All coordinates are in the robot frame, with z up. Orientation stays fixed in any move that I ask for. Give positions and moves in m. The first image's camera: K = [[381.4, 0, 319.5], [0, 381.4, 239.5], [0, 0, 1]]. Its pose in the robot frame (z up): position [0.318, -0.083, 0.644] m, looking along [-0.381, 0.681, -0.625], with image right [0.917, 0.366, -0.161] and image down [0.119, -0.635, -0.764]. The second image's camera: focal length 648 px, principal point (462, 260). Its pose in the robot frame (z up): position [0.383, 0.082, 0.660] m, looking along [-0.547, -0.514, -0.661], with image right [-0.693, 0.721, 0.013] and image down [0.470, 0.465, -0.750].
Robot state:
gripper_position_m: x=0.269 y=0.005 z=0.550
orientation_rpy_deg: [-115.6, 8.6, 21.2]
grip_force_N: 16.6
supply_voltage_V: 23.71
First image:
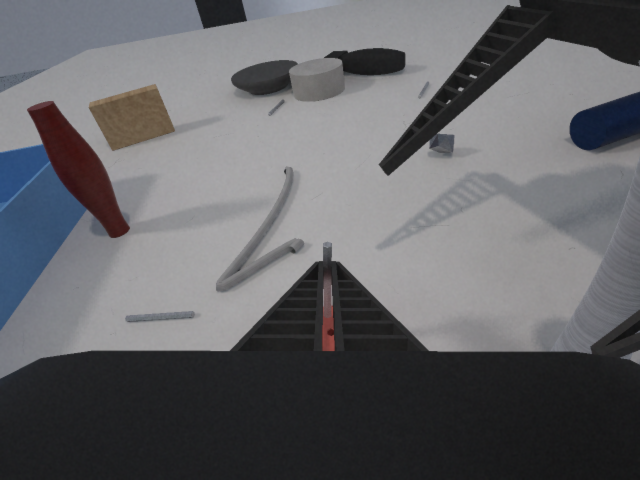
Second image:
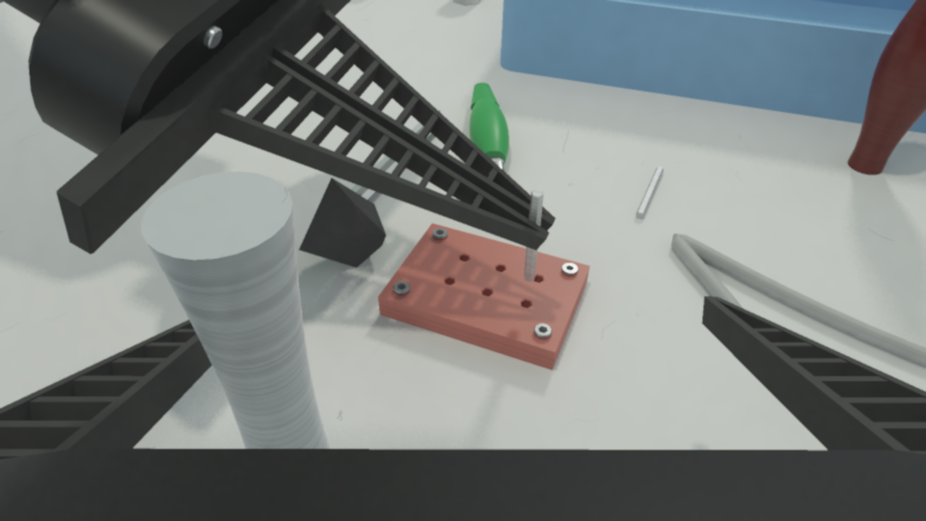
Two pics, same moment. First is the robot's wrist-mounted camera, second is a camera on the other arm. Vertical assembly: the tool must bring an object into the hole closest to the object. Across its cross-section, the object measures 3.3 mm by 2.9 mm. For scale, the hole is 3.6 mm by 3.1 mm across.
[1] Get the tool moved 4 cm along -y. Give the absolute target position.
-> x=0.269 y=-0.035 z=0.550
